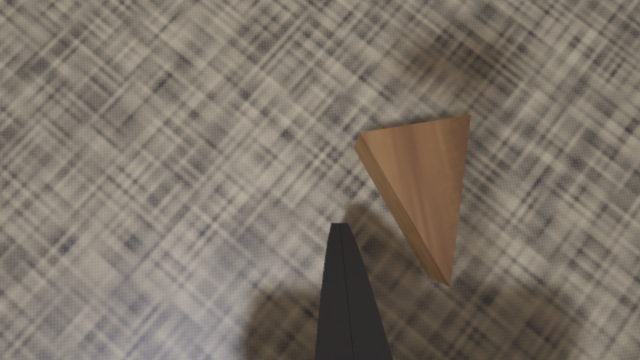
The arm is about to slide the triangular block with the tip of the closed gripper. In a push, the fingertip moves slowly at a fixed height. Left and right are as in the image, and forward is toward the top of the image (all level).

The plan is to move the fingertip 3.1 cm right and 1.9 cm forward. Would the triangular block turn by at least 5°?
No

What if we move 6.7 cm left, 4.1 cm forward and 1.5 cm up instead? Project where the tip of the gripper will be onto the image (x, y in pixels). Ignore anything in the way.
(155, 115)

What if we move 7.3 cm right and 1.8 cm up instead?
(552, 230)

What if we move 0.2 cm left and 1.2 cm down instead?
(332, 230)
